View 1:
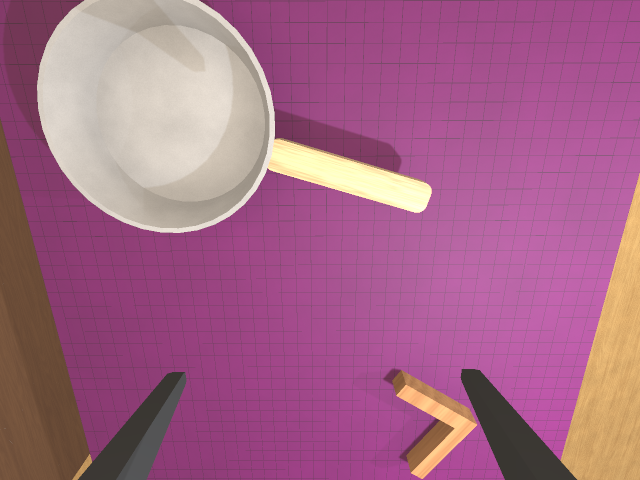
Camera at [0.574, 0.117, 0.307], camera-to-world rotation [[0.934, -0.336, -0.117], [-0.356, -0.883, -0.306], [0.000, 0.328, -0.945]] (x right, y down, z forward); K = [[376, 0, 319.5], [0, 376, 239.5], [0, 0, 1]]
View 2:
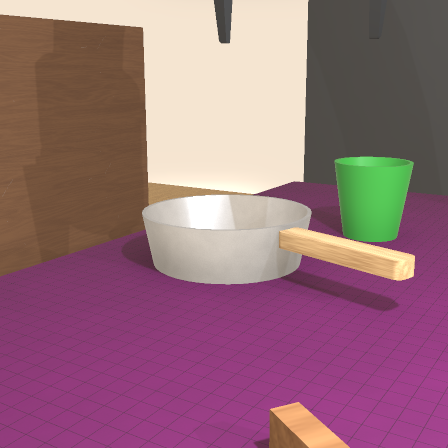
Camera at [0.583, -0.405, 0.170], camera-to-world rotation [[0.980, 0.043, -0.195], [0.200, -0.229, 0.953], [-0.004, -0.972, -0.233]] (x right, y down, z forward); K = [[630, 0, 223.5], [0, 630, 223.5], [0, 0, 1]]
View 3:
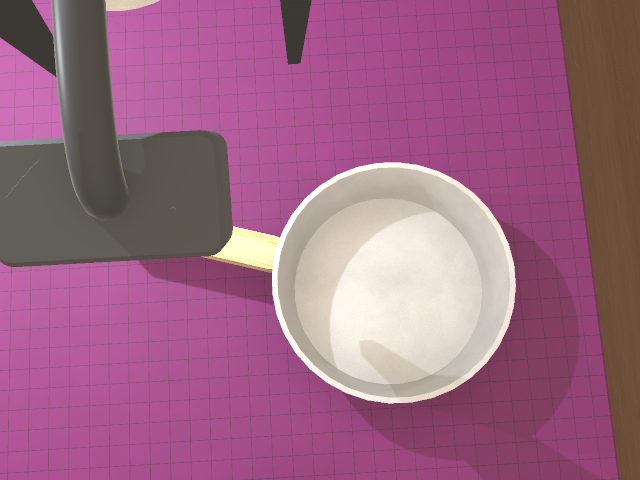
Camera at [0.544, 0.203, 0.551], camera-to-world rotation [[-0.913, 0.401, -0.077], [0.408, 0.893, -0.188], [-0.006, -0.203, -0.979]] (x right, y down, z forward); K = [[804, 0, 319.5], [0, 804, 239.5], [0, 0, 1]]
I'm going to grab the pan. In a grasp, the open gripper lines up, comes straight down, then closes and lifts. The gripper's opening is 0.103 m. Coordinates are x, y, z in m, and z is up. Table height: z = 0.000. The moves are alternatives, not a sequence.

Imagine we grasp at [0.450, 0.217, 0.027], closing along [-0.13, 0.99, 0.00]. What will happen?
It swings in the fingers, since they grip too far from its center of mass.

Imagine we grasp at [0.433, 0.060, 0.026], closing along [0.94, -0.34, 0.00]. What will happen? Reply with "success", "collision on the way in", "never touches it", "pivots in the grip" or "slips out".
never touches it
